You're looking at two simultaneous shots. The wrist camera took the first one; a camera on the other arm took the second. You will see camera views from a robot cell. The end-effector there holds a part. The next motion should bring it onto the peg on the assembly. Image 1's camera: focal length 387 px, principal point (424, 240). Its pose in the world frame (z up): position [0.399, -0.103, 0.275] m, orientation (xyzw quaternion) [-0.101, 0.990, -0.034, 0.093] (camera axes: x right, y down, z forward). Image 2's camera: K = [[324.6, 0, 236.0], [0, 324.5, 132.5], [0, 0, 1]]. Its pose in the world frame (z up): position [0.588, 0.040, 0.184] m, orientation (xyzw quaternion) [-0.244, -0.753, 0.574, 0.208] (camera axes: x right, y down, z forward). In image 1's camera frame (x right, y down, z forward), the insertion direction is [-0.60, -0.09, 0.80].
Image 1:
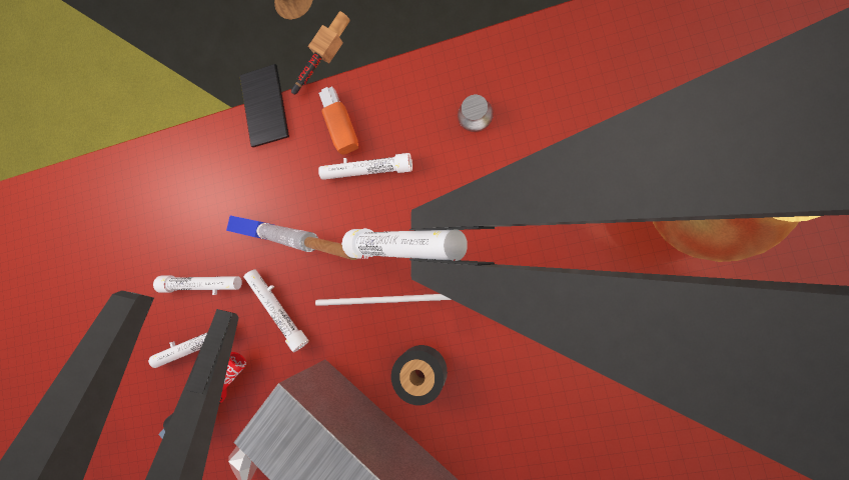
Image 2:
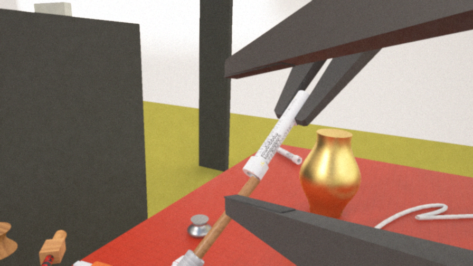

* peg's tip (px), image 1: (353, 253)
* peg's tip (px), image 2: (255, 179)
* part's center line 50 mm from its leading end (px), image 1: (420, 244)
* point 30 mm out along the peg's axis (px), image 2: (283, 142)
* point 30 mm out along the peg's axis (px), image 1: (387, 261)
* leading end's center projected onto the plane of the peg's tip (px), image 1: (354, 243)
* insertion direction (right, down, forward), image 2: [-0.61, 0.74, -0.27]
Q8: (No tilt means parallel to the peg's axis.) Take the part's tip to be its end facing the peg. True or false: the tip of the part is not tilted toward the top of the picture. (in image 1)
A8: True
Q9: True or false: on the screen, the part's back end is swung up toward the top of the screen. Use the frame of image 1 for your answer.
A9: True
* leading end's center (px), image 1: (355, 243)
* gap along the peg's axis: 1 mm
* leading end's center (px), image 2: (251, 175)
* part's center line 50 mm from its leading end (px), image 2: (291, 115)
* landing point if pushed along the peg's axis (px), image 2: (250, 176)
